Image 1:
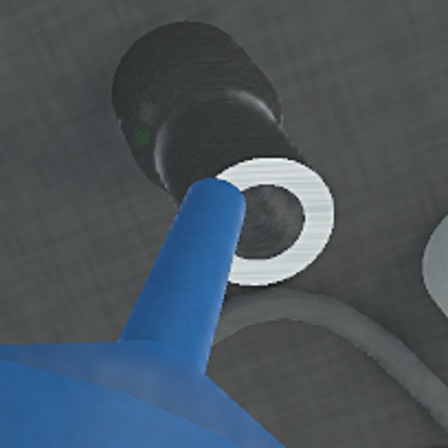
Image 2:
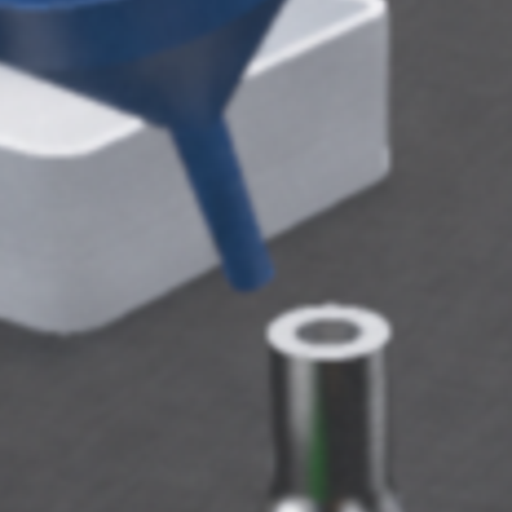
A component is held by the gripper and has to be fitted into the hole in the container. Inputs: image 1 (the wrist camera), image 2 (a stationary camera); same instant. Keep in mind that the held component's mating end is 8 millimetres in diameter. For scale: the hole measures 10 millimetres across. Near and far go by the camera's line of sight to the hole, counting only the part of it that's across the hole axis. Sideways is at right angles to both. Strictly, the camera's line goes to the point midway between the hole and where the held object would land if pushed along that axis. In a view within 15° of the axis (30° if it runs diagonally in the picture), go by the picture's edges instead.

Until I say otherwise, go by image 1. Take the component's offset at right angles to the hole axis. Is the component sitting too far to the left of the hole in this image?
Yes
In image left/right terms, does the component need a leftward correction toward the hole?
No
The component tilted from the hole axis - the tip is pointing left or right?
Right
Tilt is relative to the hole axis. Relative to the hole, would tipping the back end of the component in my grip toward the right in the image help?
Yes
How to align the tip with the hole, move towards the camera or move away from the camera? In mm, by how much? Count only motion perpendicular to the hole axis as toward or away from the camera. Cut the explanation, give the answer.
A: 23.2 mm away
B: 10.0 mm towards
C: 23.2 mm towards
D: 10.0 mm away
D
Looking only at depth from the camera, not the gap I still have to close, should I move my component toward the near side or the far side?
Toward the far side.
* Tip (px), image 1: (215, 204)
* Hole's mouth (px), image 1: (261, 223)
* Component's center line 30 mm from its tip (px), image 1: (152, 379)
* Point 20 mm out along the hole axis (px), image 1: (315, 314)
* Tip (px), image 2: (250, 276)
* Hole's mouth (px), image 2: (328, 332)
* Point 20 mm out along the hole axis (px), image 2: (325, 199)
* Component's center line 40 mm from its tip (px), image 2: (174, 60)
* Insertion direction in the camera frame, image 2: [0.01, 0.92, 0.39]
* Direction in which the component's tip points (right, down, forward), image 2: [0.21, 0.72, 0.66]
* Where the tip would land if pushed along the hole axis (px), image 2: (252, 334)
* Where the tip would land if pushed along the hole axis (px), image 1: (197, 170)
